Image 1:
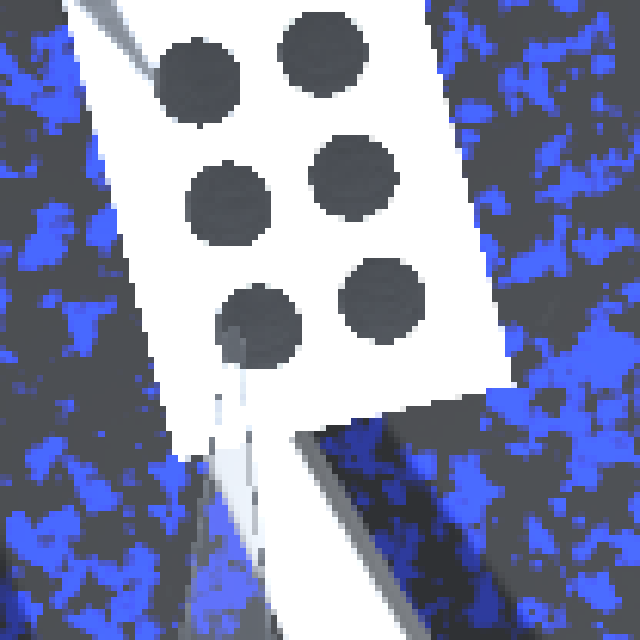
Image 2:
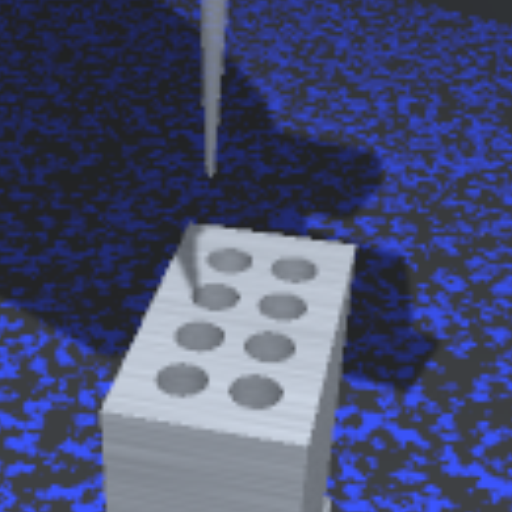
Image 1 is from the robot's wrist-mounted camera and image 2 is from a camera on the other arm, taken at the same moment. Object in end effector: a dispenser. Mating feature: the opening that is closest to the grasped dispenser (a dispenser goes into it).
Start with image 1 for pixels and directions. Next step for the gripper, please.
It's lined up and straight, so push it straight in.
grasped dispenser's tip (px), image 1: (233, 332)
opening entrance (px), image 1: (228, 205)
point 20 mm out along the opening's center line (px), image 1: (225, 288)
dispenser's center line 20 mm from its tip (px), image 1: (230, 458)
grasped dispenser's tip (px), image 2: (209, 174)
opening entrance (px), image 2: (199, 336)
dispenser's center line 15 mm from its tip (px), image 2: (211, 83)
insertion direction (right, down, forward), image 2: [0.01, 0.78, 0.62]
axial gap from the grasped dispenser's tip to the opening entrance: 31.0 mm
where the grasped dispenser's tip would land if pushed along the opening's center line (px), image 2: (206, 334)
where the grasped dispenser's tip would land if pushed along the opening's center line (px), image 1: (237, 196)
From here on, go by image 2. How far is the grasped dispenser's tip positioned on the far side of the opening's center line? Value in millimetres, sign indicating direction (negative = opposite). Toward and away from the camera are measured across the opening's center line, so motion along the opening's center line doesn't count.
0.4
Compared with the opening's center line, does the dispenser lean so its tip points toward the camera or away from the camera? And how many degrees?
away, 0.1 deg
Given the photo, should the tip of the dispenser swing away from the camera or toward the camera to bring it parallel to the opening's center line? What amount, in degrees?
toward, 0.1 deg
